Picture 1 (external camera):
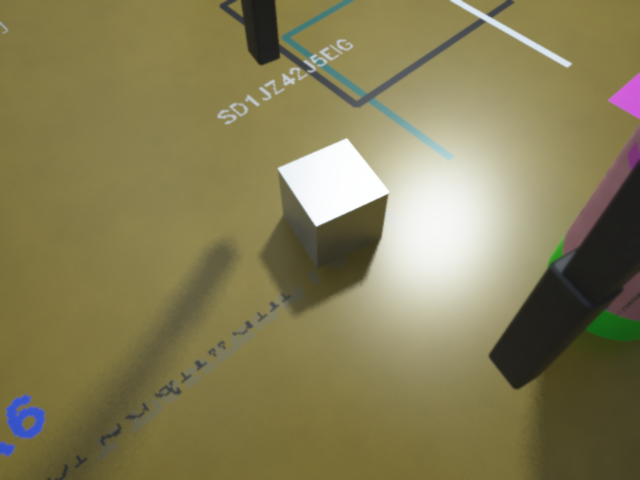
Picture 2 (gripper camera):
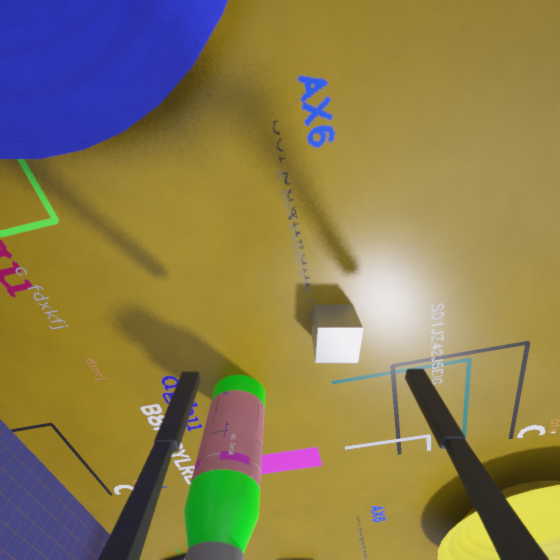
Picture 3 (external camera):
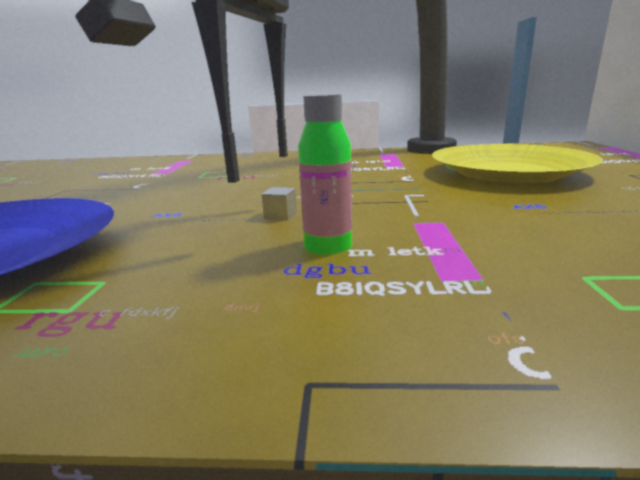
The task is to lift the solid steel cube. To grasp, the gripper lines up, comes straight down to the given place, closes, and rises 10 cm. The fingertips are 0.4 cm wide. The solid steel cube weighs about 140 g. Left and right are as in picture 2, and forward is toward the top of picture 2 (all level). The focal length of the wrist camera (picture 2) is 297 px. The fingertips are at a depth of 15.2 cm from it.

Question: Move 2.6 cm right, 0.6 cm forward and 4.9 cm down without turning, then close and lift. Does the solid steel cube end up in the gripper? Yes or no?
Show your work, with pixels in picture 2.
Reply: Open fingertips: (256, 314) and (418, 311)
Their height above the table: 0.6 cm
Way in: clear.
The fingers overlap it by 2.0 cm from their tips.
Width at the pads: 2.5 cm
Once gripped, the pads press on it head-on.
Weight: about 140 g
Center of mass: (335, 332), 1.0 cm horizontally from the middle of where it's gripped
The pads can hold that.
Answer: Yes

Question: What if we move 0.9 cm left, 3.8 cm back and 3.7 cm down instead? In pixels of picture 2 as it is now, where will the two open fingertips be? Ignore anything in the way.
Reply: (206, 377) and (361, 375)
